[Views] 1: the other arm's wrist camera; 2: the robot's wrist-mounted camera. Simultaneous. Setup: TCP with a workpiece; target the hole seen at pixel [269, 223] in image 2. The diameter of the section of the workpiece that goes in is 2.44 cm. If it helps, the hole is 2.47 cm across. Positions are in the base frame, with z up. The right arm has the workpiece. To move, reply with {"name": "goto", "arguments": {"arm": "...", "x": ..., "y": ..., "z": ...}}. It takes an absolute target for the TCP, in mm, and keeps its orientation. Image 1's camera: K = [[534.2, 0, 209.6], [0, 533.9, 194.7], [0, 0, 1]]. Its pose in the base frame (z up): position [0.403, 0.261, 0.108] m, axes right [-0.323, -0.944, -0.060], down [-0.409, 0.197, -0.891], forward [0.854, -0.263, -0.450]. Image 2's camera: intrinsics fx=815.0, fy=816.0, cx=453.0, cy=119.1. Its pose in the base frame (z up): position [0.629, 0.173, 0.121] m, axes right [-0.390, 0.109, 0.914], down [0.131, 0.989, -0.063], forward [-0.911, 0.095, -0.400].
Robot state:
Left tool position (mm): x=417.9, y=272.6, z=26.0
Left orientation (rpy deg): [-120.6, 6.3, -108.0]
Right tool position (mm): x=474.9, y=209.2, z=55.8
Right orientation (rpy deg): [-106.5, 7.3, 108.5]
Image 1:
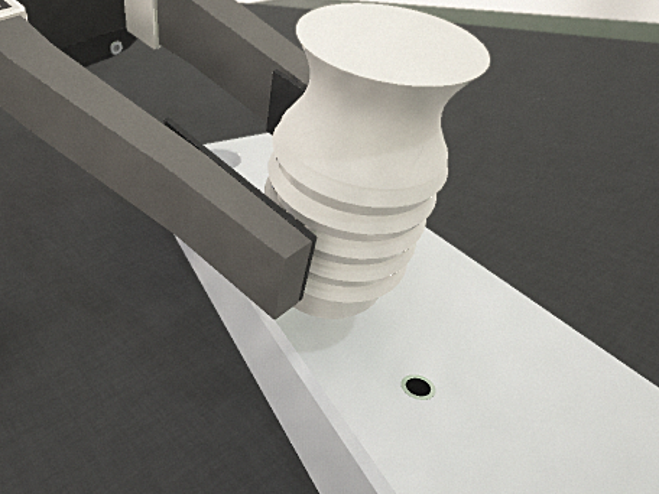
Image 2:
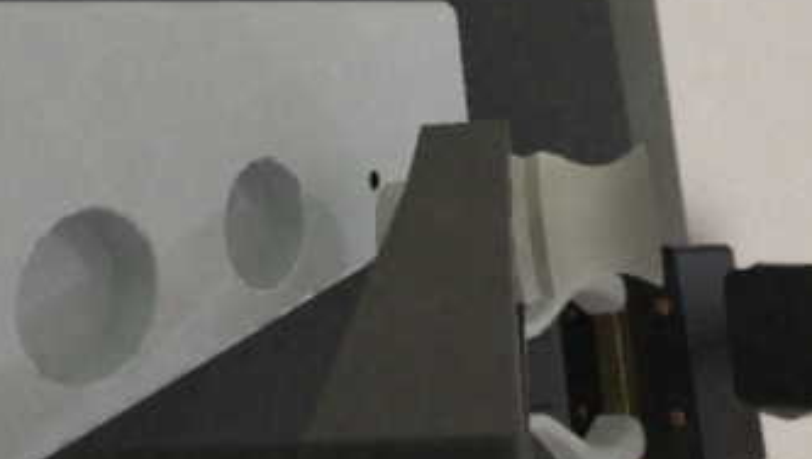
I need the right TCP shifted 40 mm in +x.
{"name": "goto", "arguments": {"arm": "right", "x": 514.9, "y": 209.2, "z": 55.8}}

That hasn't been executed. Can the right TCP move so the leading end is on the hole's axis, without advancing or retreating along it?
{"name": "goto", "arguments": {"arm": "right", "x": 494.3, "y": 200.3, "z": 55.8}}
